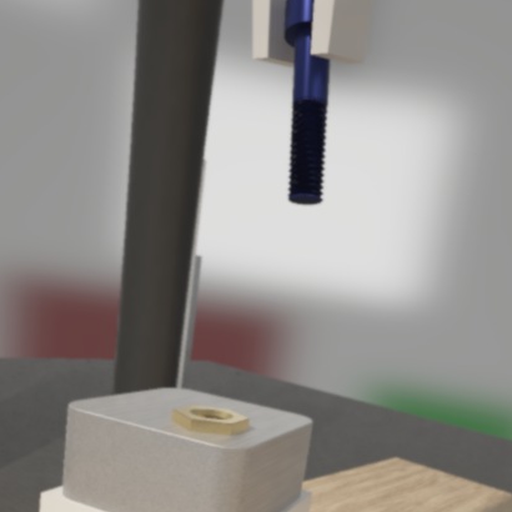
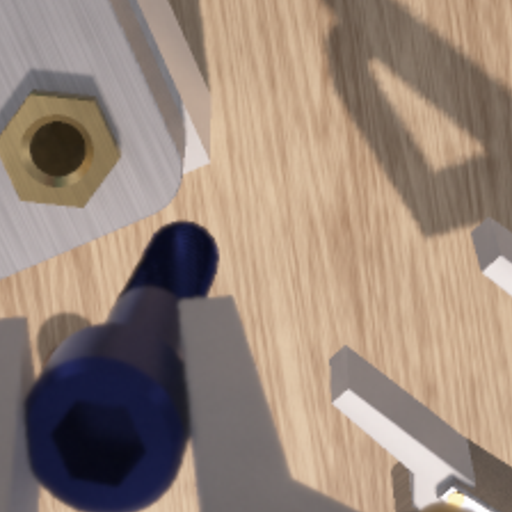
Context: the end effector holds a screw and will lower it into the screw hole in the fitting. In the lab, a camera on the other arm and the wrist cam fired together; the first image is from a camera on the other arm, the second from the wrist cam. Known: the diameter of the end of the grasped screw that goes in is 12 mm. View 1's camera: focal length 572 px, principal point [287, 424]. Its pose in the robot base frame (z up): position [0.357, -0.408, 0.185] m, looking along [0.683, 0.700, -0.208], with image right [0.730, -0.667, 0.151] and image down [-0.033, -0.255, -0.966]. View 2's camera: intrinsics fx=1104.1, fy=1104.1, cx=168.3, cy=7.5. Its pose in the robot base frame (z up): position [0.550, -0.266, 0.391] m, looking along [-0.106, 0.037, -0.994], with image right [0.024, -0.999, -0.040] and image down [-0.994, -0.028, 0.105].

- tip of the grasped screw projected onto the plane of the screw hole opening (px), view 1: [270, 435]
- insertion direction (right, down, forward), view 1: [-0.15, 0.97, 0.21]
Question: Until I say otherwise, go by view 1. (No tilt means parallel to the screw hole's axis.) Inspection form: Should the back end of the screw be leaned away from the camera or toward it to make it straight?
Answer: The back end should be leaned 5° toward the camera.
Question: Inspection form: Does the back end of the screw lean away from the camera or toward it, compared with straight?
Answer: The back end leans 5° away from the camera.
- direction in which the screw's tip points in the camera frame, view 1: [-0.05, 0.99, 0.13]
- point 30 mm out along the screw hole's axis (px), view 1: [221, 337]
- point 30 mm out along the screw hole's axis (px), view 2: [36, 185]
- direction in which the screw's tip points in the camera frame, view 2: [0.17, -0.12, 0.98]
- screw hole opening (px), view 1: [211, 413]
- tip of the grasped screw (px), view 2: [184, 254]
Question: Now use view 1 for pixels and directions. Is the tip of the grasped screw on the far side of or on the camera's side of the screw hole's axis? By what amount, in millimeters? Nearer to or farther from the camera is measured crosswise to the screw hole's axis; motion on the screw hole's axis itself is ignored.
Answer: 23 mm to the camera's side
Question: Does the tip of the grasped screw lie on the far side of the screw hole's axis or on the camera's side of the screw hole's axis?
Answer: camera's side
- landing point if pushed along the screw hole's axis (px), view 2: [193, 142]
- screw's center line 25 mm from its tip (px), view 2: [156, 315]
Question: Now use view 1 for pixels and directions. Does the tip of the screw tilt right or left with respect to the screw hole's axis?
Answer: right
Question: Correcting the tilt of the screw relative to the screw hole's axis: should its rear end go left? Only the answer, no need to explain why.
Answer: no
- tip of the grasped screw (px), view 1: [305, 201]
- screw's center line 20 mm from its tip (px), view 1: [308, 136]
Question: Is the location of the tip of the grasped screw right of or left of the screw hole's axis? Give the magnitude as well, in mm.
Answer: 23 mm right
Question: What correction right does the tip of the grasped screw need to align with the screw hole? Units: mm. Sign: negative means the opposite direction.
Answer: -23
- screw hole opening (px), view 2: [56, 151]
